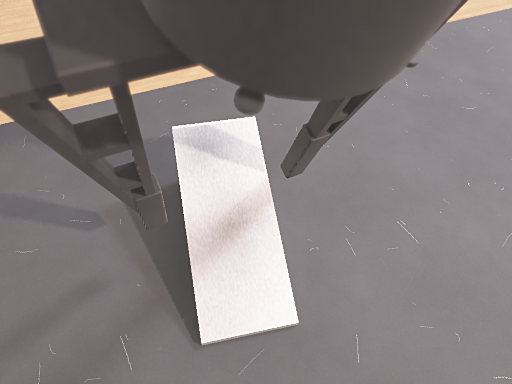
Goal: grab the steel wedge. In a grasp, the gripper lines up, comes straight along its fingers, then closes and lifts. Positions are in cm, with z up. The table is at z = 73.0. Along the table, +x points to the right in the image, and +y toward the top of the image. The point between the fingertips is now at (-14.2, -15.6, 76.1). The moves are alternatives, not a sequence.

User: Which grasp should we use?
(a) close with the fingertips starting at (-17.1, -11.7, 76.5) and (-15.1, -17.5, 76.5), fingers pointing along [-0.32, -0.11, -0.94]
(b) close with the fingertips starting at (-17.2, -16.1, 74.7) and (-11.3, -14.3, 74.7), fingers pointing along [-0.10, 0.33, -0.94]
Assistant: (b)

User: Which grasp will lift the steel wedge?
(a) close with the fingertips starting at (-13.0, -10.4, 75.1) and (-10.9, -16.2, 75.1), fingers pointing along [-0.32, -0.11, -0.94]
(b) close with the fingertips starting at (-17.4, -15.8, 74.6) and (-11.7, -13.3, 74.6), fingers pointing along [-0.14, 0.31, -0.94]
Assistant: (b)

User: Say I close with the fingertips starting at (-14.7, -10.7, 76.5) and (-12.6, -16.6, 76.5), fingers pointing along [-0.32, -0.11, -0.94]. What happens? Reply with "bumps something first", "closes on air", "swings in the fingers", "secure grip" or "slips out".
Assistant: slips out

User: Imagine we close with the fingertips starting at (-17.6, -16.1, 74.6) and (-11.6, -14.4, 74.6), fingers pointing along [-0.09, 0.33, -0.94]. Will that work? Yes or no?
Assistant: Yes

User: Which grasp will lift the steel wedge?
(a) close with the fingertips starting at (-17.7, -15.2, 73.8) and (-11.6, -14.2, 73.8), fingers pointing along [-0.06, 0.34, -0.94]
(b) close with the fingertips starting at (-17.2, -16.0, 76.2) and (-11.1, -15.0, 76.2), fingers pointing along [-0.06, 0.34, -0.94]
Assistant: (a)

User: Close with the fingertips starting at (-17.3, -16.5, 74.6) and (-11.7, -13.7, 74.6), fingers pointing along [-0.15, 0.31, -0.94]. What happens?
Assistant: It's held firmly, and lifts cleanly.

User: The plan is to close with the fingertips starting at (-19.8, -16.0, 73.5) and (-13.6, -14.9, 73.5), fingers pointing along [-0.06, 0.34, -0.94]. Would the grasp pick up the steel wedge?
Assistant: No

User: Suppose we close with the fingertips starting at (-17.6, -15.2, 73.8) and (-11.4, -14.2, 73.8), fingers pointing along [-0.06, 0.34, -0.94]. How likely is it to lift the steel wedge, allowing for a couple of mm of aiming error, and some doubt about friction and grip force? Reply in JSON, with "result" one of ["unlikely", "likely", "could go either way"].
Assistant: {"result": "likely"}
